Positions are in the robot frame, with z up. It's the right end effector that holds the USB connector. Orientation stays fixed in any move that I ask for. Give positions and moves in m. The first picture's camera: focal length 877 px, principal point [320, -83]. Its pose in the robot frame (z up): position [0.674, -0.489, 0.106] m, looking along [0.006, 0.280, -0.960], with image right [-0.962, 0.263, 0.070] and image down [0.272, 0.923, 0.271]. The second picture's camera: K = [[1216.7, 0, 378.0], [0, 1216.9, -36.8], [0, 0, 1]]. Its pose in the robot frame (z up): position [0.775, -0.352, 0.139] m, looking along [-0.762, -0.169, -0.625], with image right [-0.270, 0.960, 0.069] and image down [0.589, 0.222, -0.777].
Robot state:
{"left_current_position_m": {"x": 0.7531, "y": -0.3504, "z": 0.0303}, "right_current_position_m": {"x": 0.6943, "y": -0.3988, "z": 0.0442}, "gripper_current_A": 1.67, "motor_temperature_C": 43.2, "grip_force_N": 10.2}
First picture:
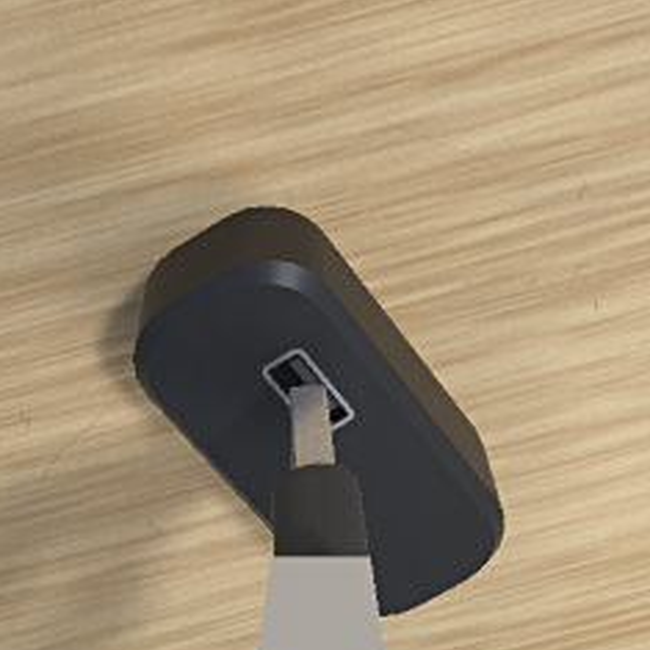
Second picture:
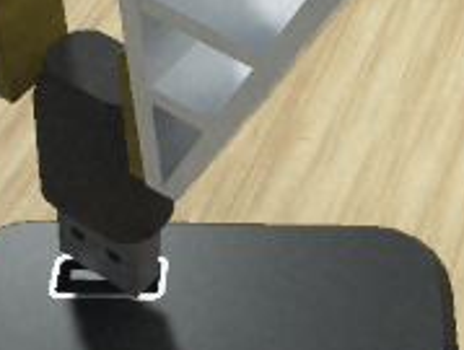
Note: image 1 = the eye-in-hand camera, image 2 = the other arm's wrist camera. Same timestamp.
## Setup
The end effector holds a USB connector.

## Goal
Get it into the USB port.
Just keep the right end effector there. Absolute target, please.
{"x": 0.6943, "y": -0.3988, "z": 0.0442}

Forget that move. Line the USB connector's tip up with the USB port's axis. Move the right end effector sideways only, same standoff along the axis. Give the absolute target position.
{"x": 0.6938, "y": -0.3994, "z": 0.0442}
